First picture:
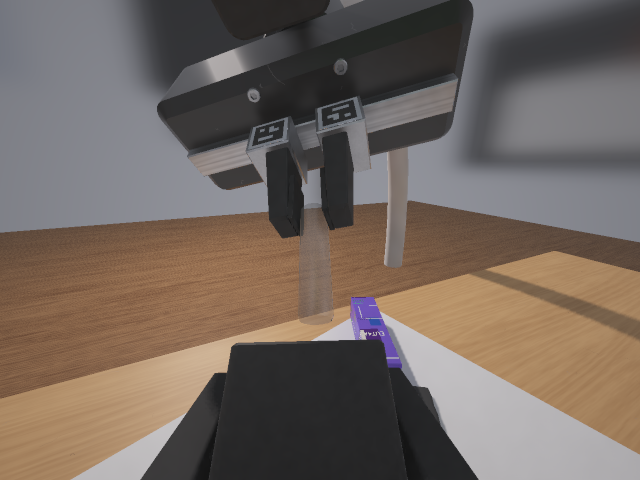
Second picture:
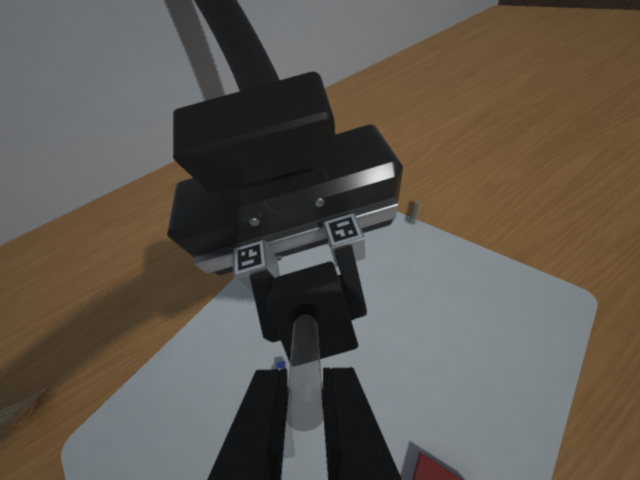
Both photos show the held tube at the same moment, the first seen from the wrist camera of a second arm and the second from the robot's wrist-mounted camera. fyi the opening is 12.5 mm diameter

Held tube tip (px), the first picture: [316, 320]
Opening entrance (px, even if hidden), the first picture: [318, 351]
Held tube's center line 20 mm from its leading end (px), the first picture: [314, 251]
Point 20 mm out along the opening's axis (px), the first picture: [316, 274]
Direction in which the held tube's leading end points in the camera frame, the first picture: [0.03, 0.82, -0.57]
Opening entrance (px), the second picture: [305, 318]
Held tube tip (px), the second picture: [305, 324]
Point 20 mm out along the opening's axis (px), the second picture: [305, 354]
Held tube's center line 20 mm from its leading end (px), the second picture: [305, 365]
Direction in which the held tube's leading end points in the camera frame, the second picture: [-0.06, -0.25, 0.97]
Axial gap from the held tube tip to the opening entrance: 6.7 mm
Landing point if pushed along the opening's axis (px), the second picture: [305, 314]
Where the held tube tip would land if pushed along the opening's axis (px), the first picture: [316, 349]
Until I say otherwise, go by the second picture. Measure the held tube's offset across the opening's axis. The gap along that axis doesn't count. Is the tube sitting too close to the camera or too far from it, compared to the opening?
Too close
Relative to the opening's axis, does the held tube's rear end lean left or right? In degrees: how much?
0°
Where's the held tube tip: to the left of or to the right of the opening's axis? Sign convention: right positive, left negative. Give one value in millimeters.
+0.1
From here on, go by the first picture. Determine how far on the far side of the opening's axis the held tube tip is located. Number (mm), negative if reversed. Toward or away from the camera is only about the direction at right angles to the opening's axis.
-1.7
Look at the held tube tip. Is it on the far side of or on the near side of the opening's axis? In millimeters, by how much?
1.7 mm to the near side
